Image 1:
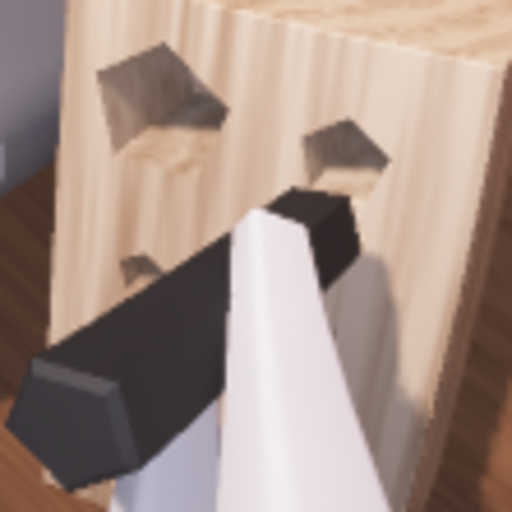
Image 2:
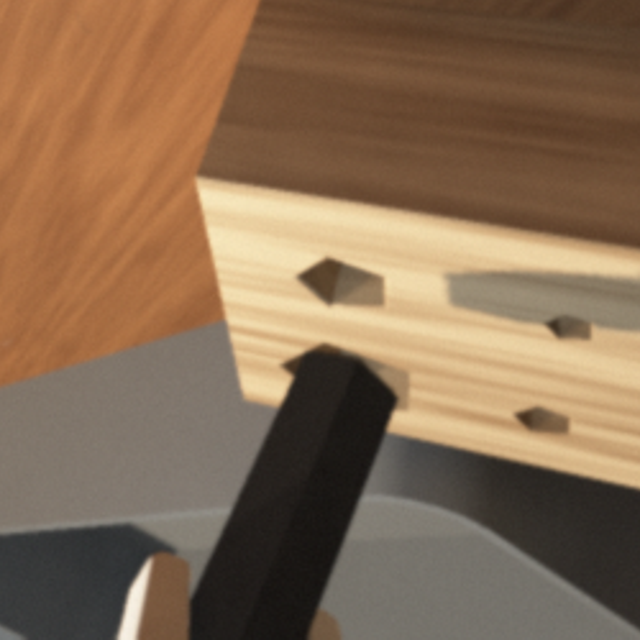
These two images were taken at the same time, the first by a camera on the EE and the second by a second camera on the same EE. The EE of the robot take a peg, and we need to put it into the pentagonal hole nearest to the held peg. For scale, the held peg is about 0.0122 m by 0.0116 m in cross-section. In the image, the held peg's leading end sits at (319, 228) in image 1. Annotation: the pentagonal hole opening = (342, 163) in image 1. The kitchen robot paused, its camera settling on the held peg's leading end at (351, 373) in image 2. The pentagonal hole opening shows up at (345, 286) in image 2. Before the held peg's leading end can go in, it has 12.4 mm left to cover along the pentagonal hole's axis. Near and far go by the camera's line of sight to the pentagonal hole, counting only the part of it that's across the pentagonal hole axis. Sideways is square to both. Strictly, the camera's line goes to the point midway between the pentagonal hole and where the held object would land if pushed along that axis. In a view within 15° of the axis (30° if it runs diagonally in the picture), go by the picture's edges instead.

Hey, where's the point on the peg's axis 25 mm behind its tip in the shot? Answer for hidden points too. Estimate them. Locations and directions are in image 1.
(245, 290)
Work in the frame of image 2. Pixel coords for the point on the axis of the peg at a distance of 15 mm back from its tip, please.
(302, 491)
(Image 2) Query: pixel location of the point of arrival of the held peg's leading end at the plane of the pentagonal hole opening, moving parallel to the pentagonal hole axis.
(368, 284)
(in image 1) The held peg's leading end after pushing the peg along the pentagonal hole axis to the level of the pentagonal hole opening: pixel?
(350, 186)
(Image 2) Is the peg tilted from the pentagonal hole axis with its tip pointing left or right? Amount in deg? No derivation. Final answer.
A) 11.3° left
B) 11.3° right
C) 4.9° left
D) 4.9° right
B
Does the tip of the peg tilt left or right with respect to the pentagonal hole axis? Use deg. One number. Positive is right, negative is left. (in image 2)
11.3
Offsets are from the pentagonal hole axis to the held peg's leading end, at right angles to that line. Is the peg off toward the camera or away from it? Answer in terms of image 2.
toward
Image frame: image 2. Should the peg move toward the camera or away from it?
away
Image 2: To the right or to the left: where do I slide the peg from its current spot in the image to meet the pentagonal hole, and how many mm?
To the left, 3.0 mm
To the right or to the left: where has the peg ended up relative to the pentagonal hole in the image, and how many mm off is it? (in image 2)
To the right, 3.0 mm
